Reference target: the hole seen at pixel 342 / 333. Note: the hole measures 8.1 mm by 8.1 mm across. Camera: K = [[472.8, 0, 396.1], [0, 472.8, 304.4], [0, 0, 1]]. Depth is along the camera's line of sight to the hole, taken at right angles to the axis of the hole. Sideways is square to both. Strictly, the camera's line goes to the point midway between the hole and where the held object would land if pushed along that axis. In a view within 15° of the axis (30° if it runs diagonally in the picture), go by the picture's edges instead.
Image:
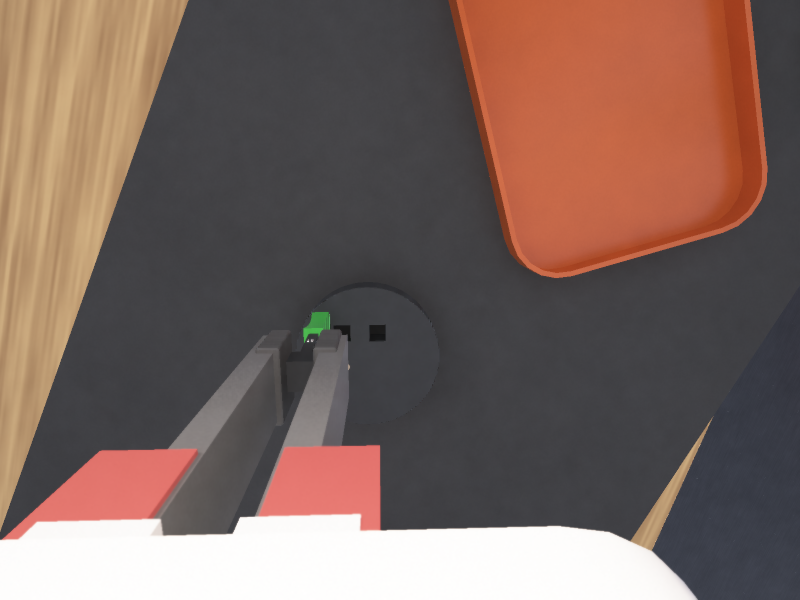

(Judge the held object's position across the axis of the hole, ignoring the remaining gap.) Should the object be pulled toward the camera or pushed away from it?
pushed
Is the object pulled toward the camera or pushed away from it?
pulled
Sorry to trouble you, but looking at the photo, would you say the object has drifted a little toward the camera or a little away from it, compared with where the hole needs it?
toward
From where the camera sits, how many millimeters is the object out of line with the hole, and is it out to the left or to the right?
10.8 mm, to the left
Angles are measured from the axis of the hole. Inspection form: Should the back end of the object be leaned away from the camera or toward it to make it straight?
The back end should be leaned 3° away from the camera.
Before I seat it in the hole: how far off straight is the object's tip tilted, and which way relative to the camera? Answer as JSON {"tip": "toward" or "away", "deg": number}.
{"tip": "away", "deg": 3}
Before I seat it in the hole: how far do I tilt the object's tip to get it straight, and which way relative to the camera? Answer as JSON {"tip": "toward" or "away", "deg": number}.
{"tip": "toward", "deg": 3}
